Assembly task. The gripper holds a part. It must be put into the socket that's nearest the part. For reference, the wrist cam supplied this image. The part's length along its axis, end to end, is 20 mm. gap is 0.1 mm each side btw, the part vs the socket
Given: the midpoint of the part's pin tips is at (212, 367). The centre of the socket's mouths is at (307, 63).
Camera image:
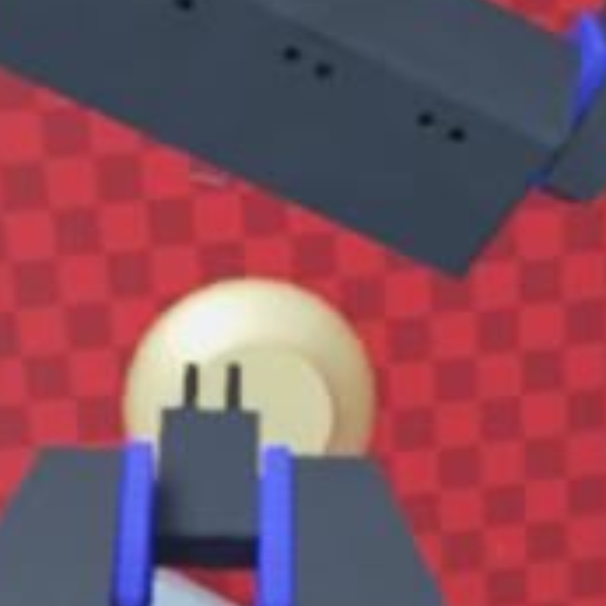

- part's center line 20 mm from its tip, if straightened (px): (152, 559)
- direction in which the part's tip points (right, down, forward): [0.01, -0.78, 0.63]
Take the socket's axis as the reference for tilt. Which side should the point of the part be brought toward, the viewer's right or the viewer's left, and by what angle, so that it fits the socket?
The viewer's right, 10°
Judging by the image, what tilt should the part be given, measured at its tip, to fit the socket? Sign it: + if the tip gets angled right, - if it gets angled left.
10°
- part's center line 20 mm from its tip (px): (205, 548)
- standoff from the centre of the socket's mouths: 41 mm
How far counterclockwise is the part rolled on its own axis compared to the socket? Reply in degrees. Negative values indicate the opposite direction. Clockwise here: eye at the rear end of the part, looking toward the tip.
20
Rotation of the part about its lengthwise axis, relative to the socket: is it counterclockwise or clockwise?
counterclockwise
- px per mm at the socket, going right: 10.2
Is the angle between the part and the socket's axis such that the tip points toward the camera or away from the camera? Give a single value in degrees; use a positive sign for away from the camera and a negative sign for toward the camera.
8
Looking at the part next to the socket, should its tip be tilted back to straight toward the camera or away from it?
Its tip should be tilted back toward the camera.
